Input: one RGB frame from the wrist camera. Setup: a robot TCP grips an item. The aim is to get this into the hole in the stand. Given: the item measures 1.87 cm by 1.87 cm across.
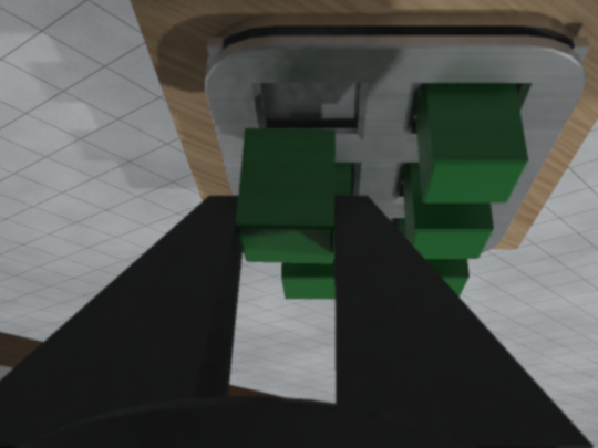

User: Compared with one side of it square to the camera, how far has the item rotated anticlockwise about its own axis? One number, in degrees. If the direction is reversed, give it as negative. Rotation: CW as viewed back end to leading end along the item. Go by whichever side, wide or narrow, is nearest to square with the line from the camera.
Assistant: 4
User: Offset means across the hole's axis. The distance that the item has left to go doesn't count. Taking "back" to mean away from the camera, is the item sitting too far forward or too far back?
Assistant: too far back
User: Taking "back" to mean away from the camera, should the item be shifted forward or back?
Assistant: forward
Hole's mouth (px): (311, 114)
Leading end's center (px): (292, 149)
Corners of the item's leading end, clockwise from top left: (248, 127), (332, 129), (332, 169), (255, 168)
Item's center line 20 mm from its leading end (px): (287, 235)
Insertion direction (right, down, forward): [0.00, -0.86, 0.52]
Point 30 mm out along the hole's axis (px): (309, 242)
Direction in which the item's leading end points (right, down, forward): [0.02, -0.85, 0.53]
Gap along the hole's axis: 7.2 mm
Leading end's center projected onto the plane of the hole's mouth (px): (293, 121)
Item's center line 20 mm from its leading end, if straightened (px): (289, 235)
